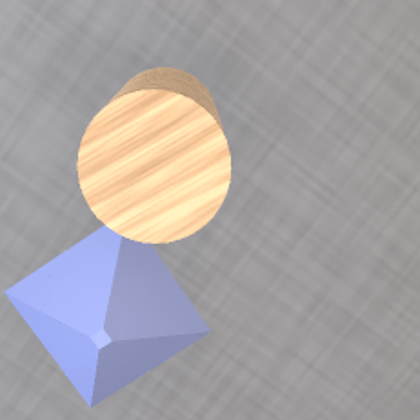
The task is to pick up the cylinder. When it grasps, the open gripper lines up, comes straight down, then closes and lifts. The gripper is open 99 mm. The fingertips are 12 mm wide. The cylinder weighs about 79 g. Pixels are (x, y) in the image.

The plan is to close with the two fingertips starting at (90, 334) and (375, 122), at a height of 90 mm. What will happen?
The fingers miss it, and close on air.
